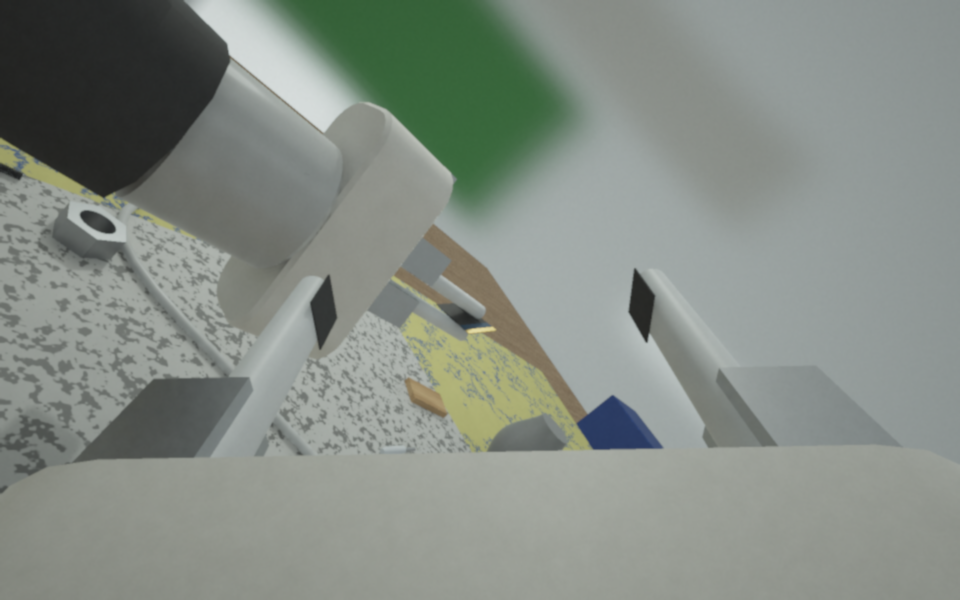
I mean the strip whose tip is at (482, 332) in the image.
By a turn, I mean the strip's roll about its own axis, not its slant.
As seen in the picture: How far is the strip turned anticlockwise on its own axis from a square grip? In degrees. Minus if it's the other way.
30

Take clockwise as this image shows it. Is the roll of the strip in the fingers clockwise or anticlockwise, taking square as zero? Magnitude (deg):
30 degrees anticlockwise
